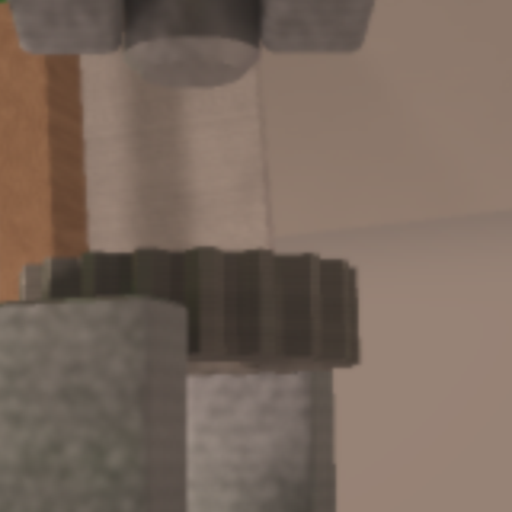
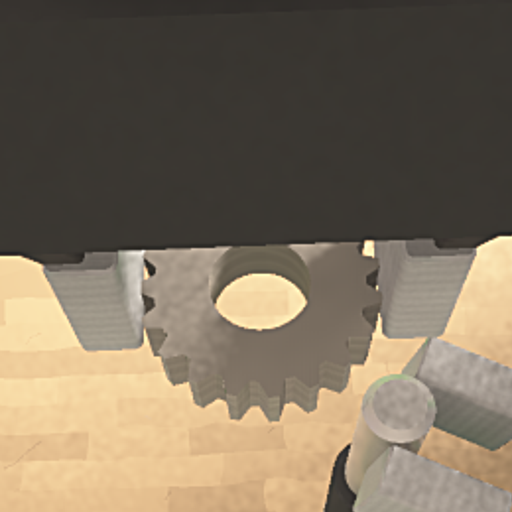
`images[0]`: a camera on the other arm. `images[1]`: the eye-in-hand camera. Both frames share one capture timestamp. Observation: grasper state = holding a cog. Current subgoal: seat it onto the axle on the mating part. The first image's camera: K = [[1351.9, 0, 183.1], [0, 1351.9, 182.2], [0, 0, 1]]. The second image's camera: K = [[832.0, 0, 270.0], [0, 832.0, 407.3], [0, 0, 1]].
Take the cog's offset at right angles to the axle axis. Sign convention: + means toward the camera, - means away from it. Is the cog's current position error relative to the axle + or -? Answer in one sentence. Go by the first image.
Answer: The error is -.
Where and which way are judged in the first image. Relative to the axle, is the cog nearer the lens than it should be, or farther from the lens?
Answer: Farther
